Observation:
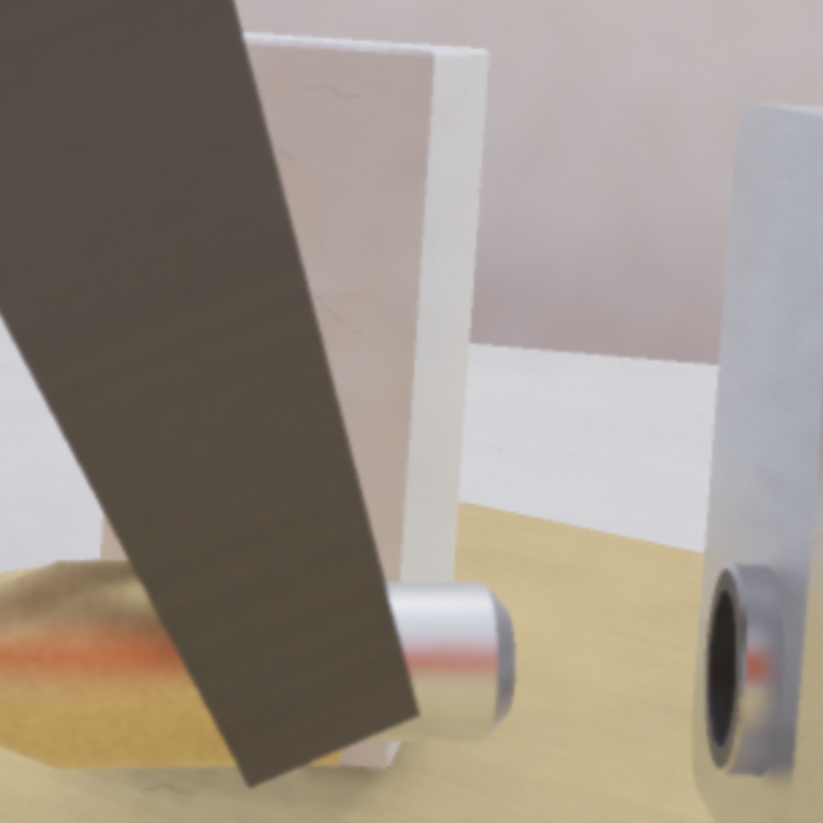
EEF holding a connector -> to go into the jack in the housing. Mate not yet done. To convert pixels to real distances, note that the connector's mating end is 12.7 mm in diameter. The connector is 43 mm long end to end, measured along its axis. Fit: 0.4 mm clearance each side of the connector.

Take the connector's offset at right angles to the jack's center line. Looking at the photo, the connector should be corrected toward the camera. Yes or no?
No

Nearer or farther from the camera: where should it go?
farther

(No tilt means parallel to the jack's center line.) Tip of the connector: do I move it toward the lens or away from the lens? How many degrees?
Toward the lens, 6.2°

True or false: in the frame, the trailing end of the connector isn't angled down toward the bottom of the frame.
False

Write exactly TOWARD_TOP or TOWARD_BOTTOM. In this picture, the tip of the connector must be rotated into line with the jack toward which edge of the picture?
TOWARD_BOTTOM

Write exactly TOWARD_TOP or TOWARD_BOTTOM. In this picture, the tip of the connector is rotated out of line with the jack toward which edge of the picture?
TOWARD_TOP
